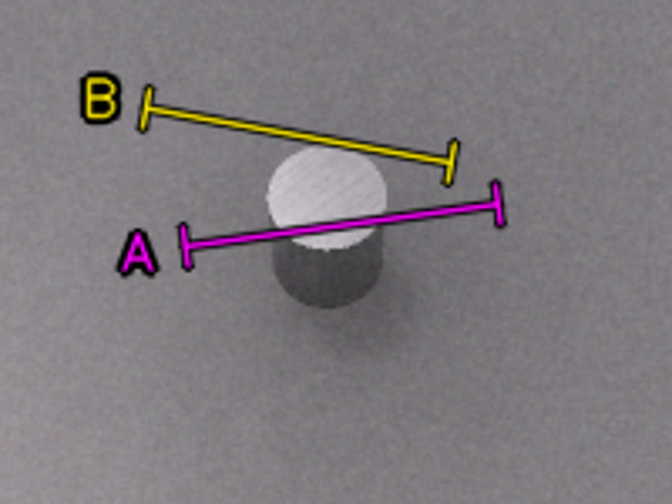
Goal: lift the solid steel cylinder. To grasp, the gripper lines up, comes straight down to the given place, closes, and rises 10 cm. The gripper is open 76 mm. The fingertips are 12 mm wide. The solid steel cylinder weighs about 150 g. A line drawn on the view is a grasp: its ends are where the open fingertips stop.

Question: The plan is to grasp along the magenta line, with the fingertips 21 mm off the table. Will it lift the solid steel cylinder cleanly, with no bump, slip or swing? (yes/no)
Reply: yes
